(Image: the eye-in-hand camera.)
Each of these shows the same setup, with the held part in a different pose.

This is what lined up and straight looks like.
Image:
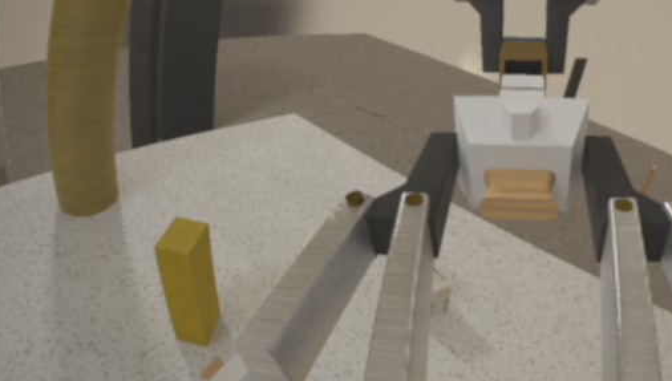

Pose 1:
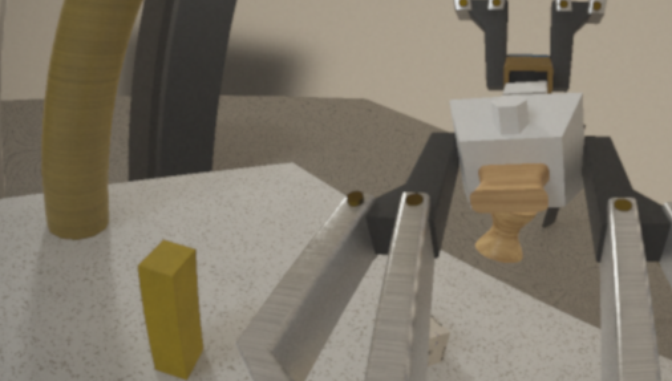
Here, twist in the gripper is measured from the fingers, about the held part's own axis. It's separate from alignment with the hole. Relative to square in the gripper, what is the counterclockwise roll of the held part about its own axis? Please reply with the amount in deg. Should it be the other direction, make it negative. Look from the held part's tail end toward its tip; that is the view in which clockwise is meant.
6

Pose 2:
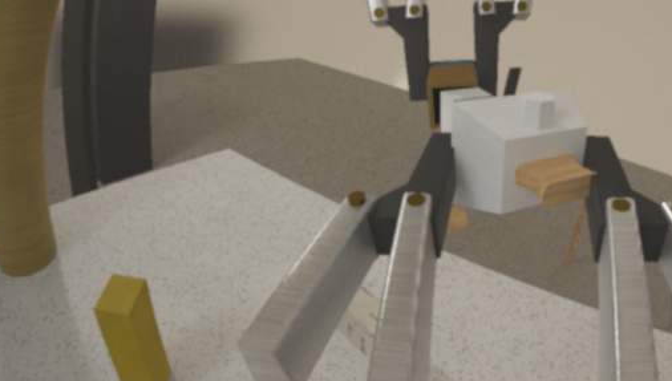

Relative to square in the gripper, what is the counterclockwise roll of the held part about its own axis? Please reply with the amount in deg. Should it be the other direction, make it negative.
-3

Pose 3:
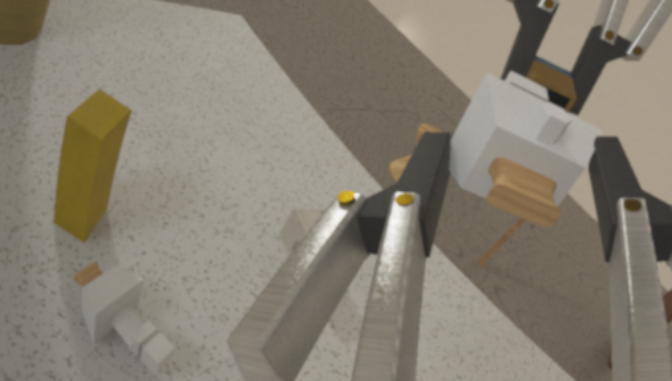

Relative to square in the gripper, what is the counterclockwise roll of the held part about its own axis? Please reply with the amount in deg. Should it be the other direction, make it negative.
-28

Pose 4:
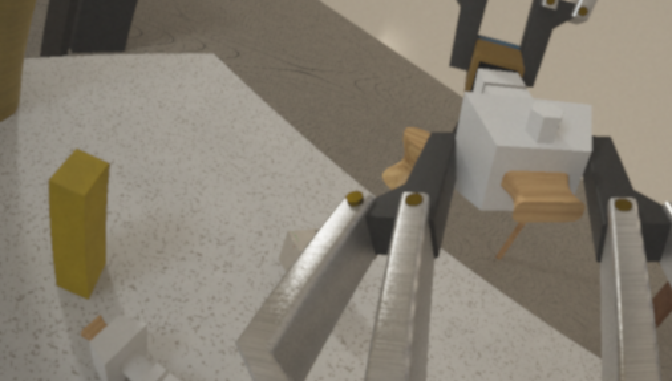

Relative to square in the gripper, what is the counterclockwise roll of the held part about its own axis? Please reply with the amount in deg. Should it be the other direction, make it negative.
-13

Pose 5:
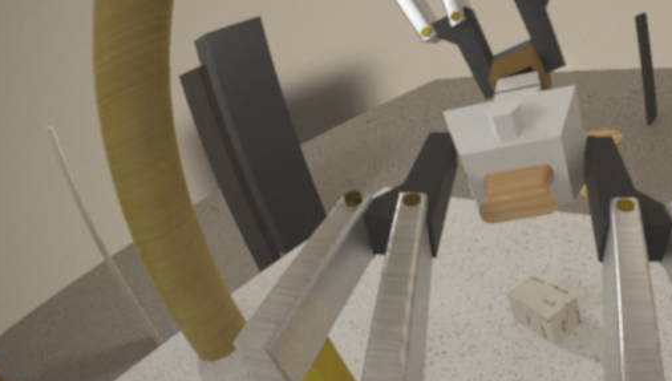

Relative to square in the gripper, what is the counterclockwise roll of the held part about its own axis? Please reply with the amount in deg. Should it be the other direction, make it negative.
14
